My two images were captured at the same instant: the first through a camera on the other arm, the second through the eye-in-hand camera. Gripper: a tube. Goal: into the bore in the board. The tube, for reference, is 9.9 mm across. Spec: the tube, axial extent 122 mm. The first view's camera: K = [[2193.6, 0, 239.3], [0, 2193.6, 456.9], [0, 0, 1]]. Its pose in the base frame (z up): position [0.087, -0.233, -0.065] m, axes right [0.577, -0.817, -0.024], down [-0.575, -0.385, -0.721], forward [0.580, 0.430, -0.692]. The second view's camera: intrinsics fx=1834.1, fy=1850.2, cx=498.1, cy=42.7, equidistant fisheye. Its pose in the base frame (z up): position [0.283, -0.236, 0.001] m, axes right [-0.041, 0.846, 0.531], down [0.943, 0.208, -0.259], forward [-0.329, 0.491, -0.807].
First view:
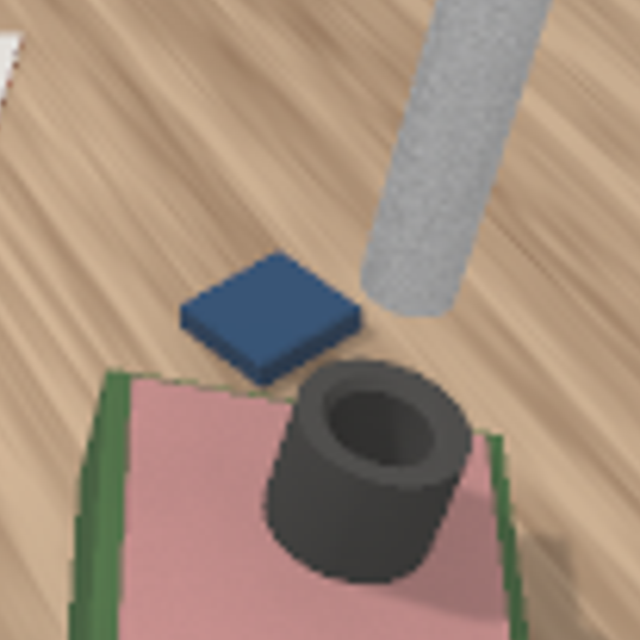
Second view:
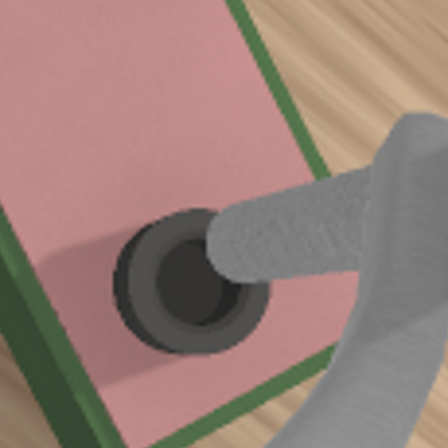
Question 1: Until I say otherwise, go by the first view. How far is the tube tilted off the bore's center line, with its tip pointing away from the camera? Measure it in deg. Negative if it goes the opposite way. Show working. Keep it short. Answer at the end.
Tip at [407, 286]
30 mm back along its center line: [485, 27]
If it were straight, that would be at [499, 34]
The difference has a component of 2.4 px farther from the camera
At about 5.67 px/mm, that's 2.4 / 5.67 = 0.4 mm
Its back end leans asin(0.4 / 30) = 1° that way, so its tip points closer to the camera
So: -1

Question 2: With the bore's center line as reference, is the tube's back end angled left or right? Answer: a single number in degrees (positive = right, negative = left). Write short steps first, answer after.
Tip at [407, 286]
30 mm back along its center line: [485, 27]
If it were straight, that would be at [499, 34]
The difference has a component of 15.2 px left
At about 11.09 px/mm, that's 15.2 / 11.09 = 1.4 mm
Its back end leans asin(1.4 / 30) = 3° that way, so its tip points right
So: -3

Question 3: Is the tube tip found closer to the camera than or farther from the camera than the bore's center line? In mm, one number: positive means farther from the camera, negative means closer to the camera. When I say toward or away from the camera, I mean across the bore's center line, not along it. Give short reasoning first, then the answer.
Tip at [407, 286], bore at [384, 420]
Gap along the axis ≈ 20.6 mm
Pushed straight in, it lands at [354, 433]
Its miss has a component of 22.4 px closer to the camera
Scale that way ≈ 6.12 px/mm
Offset = 22.4 / 6.12 = 3.7 mm
So: -3.7

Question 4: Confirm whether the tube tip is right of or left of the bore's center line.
Left
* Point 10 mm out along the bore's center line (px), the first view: [410, 352]
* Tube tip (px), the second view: [244, 242]
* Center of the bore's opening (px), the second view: [200, 281]
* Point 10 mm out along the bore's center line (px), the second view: [214, 279]
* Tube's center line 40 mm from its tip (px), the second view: [342, 223]
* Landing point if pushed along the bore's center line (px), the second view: [213, 251]

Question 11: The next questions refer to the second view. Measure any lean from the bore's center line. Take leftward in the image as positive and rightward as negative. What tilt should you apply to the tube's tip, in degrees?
-3°

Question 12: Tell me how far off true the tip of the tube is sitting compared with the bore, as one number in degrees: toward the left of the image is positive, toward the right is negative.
3°
